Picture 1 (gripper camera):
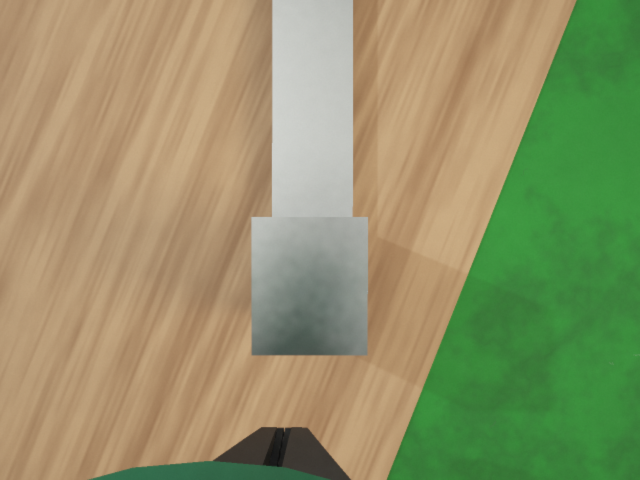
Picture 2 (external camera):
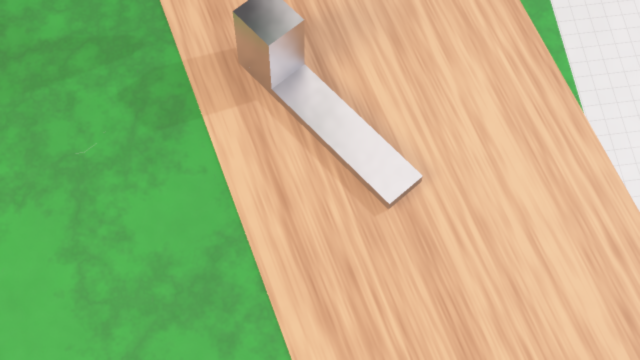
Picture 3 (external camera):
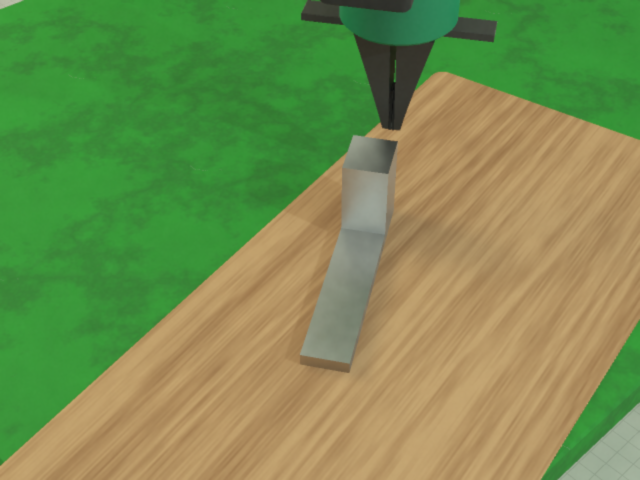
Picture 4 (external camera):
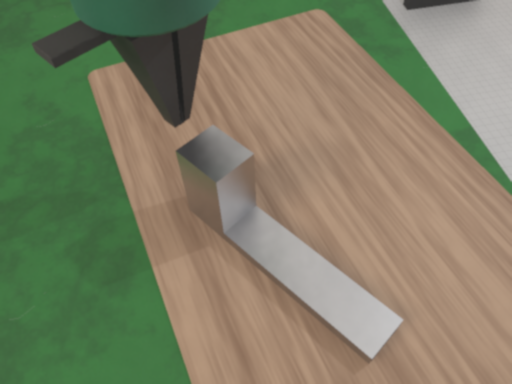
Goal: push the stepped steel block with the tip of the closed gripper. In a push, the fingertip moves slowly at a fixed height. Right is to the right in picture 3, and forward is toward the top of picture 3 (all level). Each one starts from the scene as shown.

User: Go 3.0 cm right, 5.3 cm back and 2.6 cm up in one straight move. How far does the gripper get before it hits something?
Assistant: All the way

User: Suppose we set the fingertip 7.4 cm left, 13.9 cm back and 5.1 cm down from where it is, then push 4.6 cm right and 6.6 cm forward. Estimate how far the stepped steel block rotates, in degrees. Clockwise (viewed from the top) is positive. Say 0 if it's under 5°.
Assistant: -16

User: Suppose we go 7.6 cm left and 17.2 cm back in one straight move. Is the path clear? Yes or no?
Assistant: No

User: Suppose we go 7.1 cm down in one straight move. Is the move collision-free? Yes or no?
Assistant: No

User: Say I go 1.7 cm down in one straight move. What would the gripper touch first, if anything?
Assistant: Nothing

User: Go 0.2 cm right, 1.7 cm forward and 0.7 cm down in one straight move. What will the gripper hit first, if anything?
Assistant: Nothing
